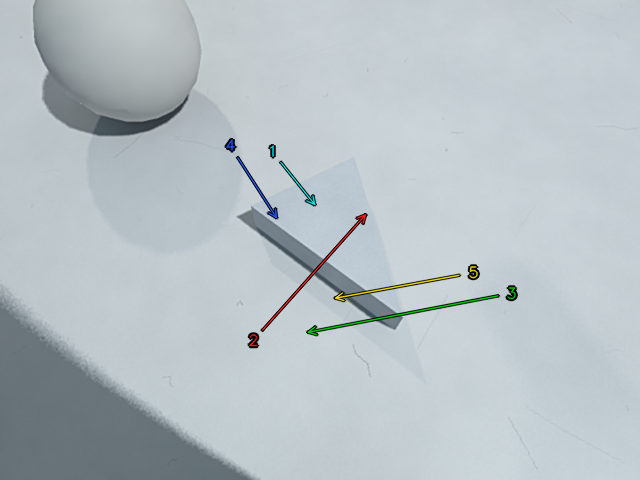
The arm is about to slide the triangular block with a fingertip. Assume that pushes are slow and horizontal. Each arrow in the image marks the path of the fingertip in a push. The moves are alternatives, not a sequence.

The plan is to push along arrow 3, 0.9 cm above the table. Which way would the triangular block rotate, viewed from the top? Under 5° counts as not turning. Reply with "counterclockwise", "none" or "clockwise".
clockwise

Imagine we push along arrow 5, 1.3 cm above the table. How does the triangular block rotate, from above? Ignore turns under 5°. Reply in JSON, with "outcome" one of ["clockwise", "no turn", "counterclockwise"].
{"outcome": "clockwise"}
